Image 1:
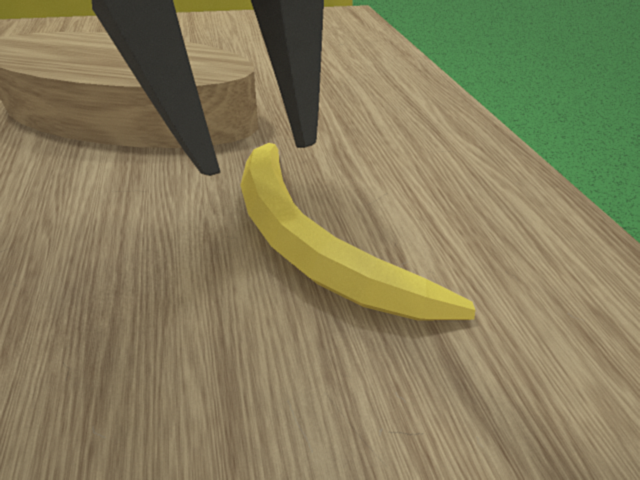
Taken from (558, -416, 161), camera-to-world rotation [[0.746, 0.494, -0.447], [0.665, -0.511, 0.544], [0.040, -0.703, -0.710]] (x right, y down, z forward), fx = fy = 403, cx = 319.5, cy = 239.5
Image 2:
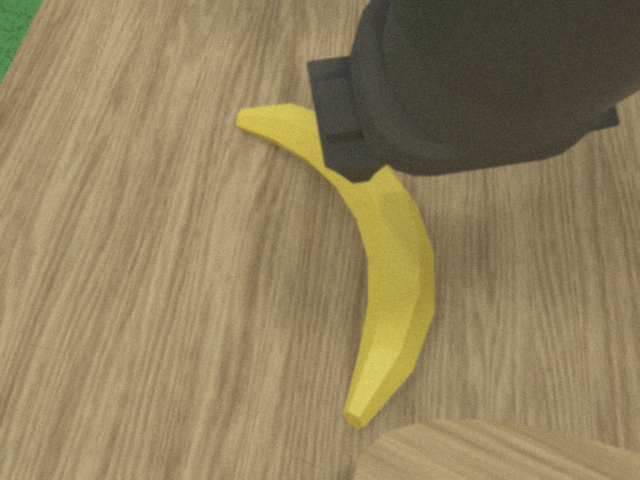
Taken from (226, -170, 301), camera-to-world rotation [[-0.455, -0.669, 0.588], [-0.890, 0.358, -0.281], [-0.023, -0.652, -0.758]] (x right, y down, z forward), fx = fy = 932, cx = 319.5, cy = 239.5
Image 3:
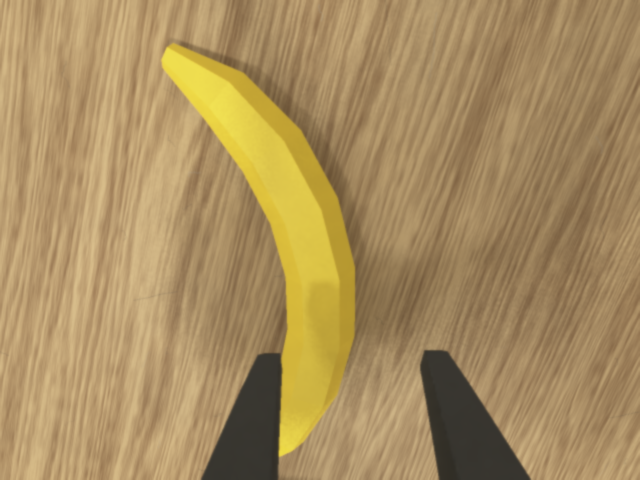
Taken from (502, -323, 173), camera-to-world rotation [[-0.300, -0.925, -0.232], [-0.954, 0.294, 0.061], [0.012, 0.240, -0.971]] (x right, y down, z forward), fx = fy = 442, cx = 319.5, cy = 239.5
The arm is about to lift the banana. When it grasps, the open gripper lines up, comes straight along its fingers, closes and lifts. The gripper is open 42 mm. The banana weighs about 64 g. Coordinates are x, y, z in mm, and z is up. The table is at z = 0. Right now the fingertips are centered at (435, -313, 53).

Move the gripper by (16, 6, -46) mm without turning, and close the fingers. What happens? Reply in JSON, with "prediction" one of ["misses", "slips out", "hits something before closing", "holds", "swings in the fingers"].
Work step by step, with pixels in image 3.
Open fingertips: (263, 270) and (370, 268)
Their height above the table: 7 mm
Way in: clear.
The fingers overlap it by 21 mm from their tips.
Width at the pads: 27 mm
Once gripped, the pads press on it about 5° from head-on.
Weight: about 64 g
Center of mass: (293, 275)
The pads can hold that.
Answer: {"prediction": "holds"}

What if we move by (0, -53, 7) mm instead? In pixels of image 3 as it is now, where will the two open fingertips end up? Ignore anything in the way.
(463, 318) and (614, 316)

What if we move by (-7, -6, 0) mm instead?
(308, 375) and (447, 372)

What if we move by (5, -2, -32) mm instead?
(288, 302) and (403, 300)
